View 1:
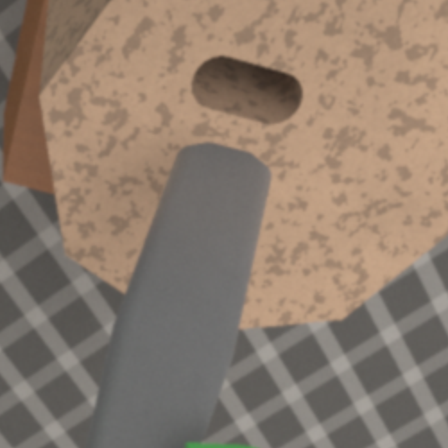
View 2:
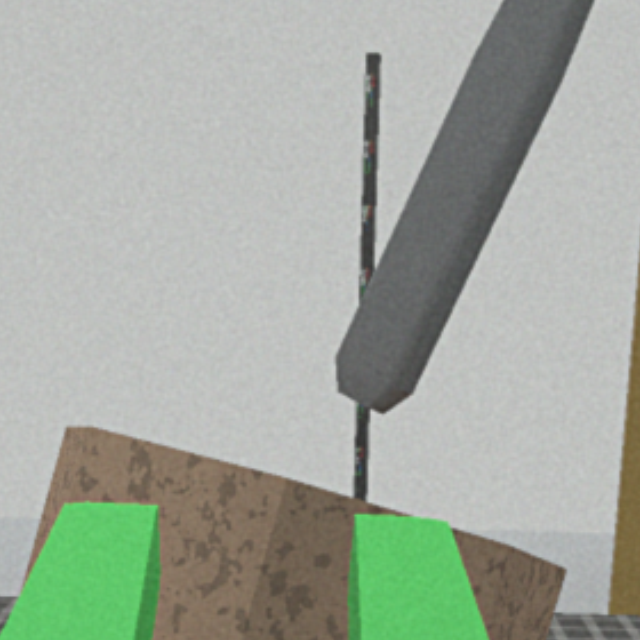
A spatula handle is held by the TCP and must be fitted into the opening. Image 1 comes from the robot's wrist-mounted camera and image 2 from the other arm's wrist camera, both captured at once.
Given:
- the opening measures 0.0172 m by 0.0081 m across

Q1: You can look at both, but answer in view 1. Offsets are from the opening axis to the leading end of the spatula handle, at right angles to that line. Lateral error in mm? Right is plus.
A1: -4.5 mm
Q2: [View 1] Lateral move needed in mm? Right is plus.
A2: 4.5 mm
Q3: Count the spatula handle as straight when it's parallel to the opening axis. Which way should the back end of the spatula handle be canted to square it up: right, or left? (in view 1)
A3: It should be canted right.
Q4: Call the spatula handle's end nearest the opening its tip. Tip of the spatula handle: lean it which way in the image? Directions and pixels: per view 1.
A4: Left
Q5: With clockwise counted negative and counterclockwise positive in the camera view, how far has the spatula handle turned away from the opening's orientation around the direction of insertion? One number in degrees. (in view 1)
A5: +7°
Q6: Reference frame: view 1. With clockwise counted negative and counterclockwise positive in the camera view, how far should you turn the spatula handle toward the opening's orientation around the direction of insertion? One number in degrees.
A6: -7°
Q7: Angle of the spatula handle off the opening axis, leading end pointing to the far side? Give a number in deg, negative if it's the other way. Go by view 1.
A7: +6
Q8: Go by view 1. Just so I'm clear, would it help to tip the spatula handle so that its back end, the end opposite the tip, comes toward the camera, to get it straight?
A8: No
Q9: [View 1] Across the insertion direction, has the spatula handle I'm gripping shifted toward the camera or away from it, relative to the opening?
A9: It has shifted away from the camera.
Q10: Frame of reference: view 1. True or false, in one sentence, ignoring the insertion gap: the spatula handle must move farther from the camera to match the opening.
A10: False, it must not move farther from the camera.
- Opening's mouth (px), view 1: (247, 91)
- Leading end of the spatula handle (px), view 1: (226, 156)
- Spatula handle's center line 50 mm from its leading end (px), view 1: (164, 368)
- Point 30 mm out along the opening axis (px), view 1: (270, 200)
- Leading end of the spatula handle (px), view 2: (360, 403)
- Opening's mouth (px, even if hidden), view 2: (297, 489)
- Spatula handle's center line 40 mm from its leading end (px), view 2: (497, 110)
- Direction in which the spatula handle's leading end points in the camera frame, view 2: [-0.41, 0.88, 0.22]
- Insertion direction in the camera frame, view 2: [-0.28, 0.96, 0.05]
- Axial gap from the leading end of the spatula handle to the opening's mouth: 13.3 mm
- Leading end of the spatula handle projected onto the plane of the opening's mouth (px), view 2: (332, 499)
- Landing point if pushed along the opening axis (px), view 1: (219, 111)
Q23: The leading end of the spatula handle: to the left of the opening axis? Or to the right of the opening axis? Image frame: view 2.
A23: Right
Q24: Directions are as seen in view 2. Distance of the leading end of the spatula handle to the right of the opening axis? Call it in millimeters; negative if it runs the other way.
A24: +4.9
